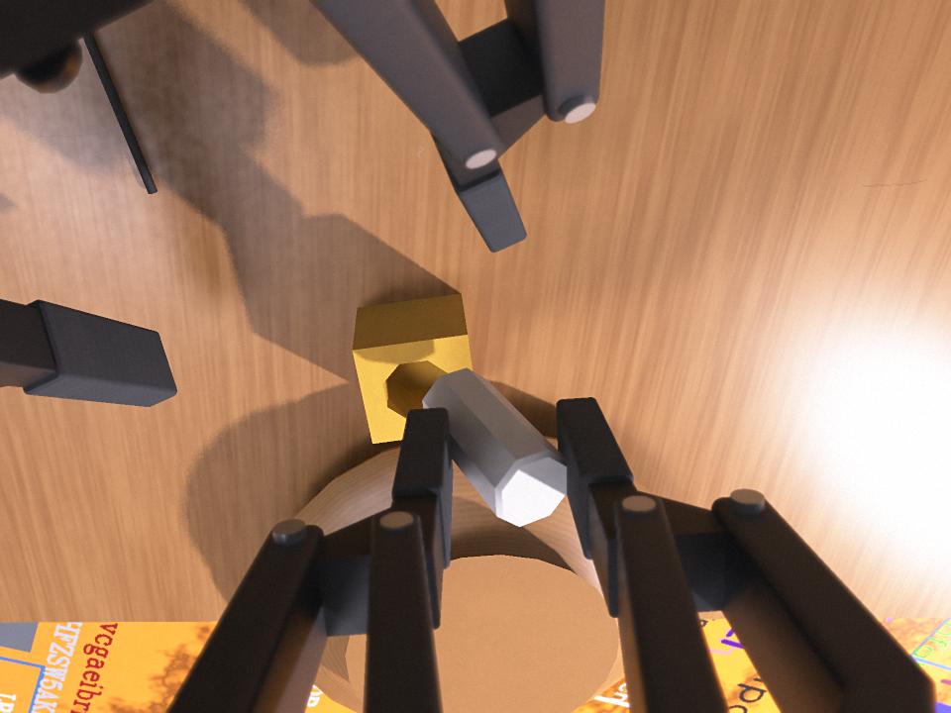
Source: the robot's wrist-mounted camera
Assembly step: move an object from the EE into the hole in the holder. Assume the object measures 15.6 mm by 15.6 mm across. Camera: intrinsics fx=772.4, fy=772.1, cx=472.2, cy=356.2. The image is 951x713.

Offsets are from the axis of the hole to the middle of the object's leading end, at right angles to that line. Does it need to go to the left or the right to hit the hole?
left

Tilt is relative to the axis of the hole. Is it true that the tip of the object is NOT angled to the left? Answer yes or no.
no

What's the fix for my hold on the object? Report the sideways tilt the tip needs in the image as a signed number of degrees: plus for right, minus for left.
21°

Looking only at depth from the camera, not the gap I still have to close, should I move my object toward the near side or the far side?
Toward the far side.

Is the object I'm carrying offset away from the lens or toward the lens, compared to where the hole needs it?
It's offset toward the lens.
